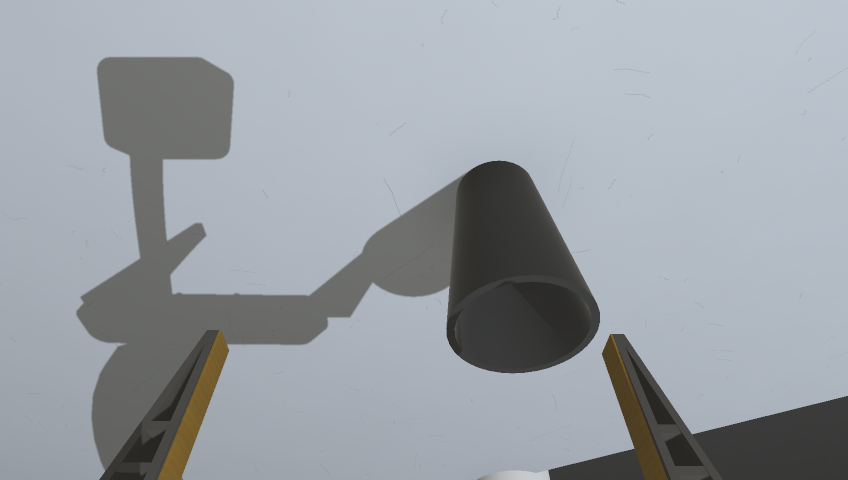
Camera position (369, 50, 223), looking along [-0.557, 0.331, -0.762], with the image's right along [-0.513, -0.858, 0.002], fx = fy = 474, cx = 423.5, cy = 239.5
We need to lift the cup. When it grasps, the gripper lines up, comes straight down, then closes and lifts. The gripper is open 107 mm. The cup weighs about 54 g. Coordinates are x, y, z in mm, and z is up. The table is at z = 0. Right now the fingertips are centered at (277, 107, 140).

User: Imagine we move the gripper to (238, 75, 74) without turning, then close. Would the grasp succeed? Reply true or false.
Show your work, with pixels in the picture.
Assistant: Open fingertips: (404, 237) and (663, 240)
Their height above the table: 74 mm
Way in: clear.
The fingers overlap it by 23 mm from their tips.
They only catch its edge, so the first finger pushes it aside.
Answer: false

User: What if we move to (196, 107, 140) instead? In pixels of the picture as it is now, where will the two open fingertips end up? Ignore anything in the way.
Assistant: (386, 455) and (669, 457)

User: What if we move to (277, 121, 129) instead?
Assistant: (204, 324) and (550, 328)

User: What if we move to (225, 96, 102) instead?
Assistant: (375, 324) and (645, 327)

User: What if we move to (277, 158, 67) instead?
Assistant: (194, 241) and (441, 244)

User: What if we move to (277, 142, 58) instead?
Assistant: (228, 213) and (473, 216)
